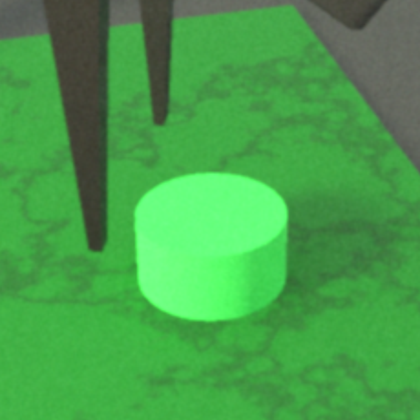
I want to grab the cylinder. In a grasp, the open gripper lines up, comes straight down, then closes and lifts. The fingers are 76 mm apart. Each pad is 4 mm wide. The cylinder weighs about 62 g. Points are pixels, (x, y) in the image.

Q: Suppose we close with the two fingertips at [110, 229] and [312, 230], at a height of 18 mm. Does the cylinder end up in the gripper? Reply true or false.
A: true
